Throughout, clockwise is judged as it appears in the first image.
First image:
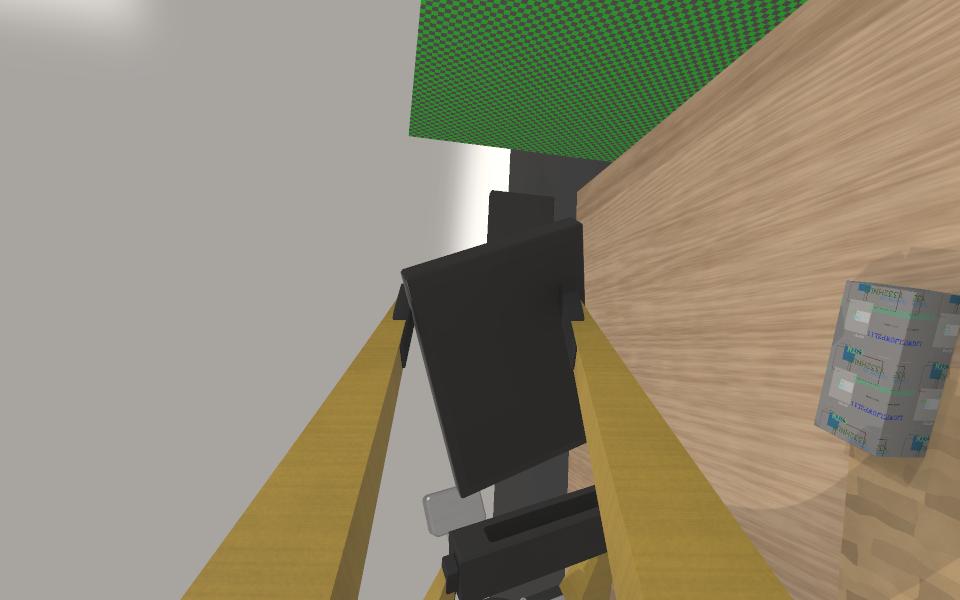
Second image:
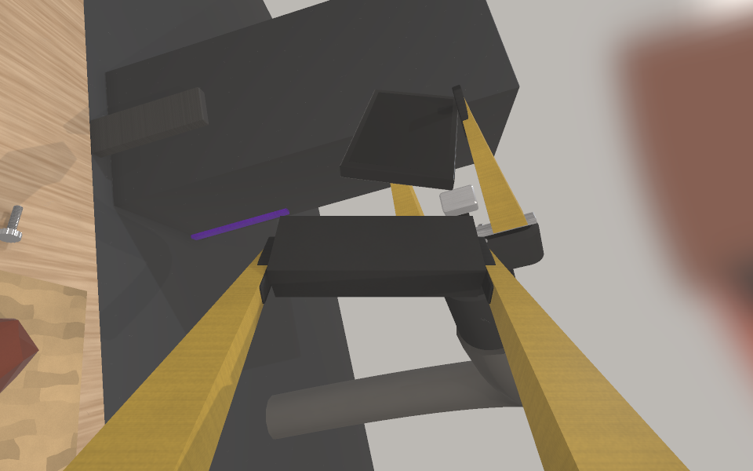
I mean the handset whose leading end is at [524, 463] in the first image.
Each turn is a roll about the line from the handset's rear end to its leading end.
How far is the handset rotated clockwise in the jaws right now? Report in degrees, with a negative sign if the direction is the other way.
-24
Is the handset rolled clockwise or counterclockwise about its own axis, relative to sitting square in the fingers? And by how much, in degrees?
Counterclockwise, 24°
